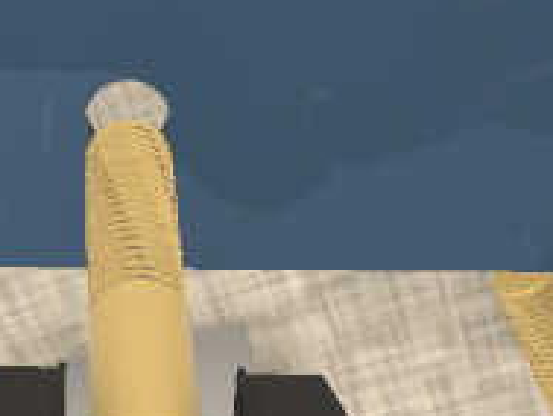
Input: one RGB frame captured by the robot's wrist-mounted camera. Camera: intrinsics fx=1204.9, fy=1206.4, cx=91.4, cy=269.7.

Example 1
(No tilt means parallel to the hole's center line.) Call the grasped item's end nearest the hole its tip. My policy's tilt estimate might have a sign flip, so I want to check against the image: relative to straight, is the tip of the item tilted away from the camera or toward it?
The tip is tilted toward the camera.
